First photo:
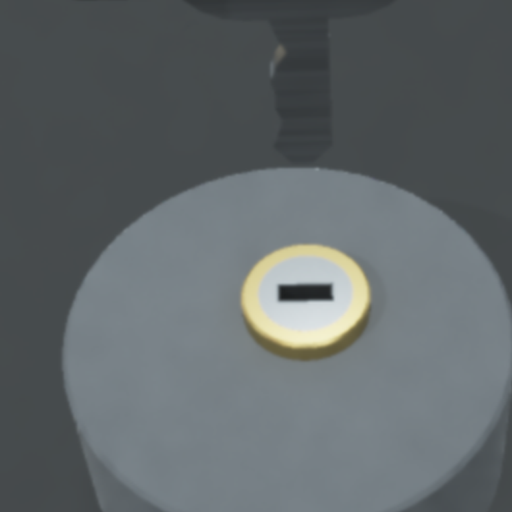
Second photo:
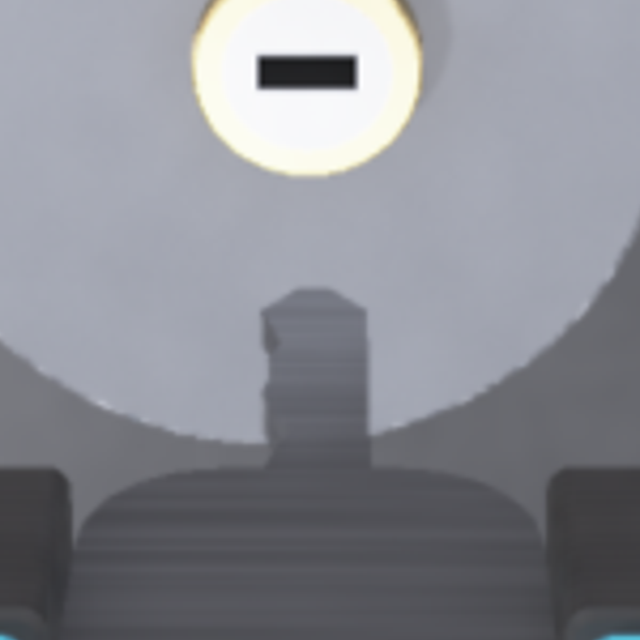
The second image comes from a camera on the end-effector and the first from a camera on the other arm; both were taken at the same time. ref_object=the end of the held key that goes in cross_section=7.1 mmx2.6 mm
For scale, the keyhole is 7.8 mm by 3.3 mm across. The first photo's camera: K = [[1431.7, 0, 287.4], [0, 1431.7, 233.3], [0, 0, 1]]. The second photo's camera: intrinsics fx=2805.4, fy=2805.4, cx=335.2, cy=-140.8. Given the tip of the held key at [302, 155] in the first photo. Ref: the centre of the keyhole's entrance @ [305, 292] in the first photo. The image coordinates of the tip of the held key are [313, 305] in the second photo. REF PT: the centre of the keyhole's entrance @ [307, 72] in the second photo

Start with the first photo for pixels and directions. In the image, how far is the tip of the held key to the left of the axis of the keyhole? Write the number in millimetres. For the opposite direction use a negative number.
-0.7
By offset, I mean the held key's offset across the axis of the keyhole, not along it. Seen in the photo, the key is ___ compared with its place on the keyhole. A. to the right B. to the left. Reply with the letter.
A
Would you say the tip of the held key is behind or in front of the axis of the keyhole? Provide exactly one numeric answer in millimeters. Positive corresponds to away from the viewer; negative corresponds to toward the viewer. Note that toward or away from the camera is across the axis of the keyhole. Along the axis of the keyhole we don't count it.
-3.3
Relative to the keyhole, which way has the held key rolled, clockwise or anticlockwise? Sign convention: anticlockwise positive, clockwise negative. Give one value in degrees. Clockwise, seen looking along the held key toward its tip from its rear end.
0
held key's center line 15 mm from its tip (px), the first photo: [297, 64]
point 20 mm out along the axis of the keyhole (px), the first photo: [299, 196]
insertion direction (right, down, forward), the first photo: [0.05, 0.64, 0.76]
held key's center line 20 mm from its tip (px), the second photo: [311, 465]
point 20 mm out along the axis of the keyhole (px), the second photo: [303, 187]
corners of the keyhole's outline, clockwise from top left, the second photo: [256, 53], [357, 53], [357, 92], [256, 92]
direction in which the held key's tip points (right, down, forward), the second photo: [0.00, -0.33, 0.94]
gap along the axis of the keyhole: 31.1 mm
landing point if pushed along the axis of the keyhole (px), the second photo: [318, 112]
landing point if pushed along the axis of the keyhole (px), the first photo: [311, 311]
